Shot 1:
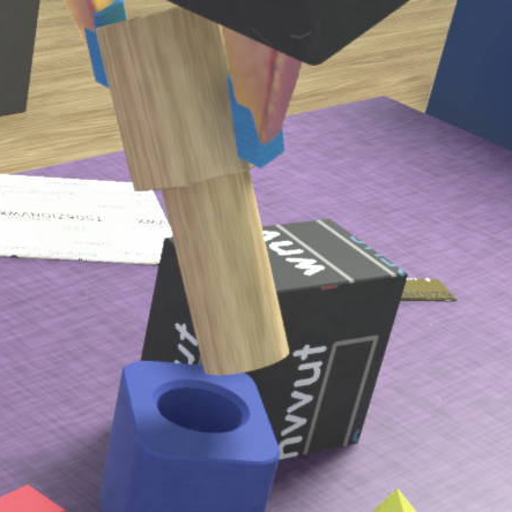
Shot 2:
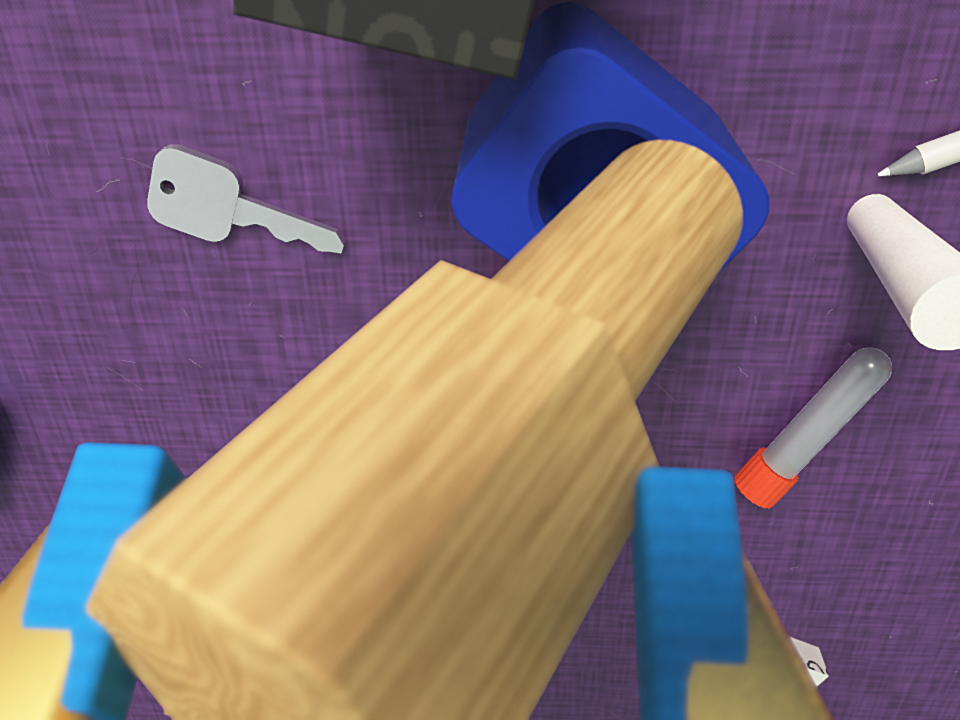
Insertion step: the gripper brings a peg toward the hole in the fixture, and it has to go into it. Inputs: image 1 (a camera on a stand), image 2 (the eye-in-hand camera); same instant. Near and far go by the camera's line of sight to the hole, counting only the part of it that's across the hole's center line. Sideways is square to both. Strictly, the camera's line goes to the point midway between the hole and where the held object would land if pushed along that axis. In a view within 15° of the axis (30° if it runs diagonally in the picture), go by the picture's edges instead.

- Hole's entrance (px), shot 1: x=200, y=405
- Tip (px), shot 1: x=246, y=360
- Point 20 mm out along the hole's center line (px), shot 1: x=213, y=350
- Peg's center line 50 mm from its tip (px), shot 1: x=210, y=201
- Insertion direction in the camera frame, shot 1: [-0.13, 0.84, 0.53]
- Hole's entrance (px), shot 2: x=605, y=199
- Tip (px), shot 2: x=667, y=212
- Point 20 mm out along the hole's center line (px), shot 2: x=614, y=240
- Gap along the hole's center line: 1.96 cm
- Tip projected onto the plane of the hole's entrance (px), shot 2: x=653, y=173
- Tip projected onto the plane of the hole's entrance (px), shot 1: x=233, y=414
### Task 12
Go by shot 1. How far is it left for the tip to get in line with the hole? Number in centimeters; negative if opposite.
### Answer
1.05
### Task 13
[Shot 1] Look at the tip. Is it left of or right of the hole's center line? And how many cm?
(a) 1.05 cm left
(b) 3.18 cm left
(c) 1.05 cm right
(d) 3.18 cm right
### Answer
c
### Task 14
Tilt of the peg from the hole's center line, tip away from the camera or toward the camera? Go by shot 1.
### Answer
Toward
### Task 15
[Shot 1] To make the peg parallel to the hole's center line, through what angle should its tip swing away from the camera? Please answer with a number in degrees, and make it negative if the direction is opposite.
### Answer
13
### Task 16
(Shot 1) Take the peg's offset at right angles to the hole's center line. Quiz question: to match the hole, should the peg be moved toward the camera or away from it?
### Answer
Away from it
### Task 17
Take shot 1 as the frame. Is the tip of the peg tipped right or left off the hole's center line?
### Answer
Right
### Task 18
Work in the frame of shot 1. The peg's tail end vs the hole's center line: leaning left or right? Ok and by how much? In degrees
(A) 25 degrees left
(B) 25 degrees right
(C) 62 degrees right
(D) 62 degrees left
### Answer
A
